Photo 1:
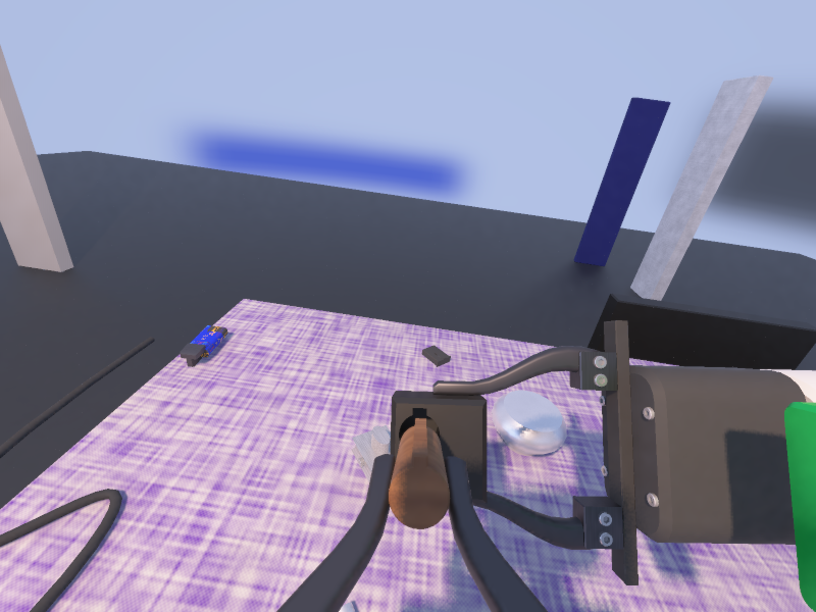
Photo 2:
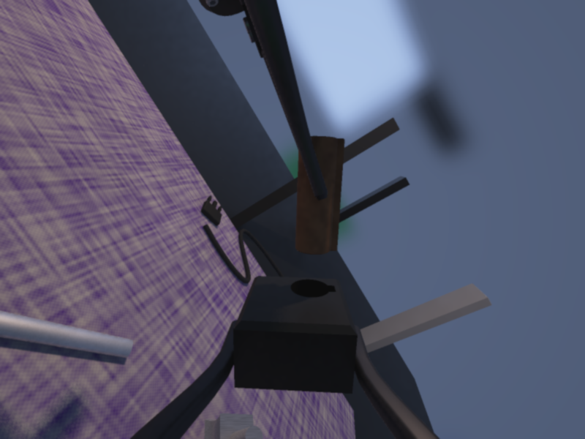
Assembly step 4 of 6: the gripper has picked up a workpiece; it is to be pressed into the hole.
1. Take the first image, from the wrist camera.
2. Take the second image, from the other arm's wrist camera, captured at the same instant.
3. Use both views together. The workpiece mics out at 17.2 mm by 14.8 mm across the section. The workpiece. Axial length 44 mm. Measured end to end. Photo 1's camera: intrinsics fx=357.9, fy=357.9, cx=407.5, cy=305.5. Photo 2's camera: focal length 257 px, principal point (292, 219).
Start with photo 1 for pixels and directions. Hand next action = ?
It's lined up and straight, so slide it straight in.
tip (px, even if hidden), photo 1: (420, 445)
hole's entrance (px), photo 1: (419, 435)
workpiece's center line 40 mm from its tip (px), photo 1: (419, 490)
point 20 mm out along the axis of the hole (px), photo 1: (418, 449)
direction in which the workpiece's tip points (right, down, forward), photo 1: [0.04, 0.11, 0.99]
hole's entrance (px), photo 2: (310, 287)
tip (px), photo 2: (313, 249)
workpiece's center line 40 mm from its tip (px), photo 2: (317, 149)
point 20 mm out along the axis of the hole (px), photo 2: (312, 243)
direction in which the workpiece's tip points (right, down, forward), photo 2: [-0.03, 0.98, 0.20]
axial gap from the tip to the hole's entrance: 17.6 mm
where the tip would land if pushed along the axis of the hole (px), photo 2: (311, 288)
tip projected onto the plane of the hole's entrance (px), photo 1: (420, 434)
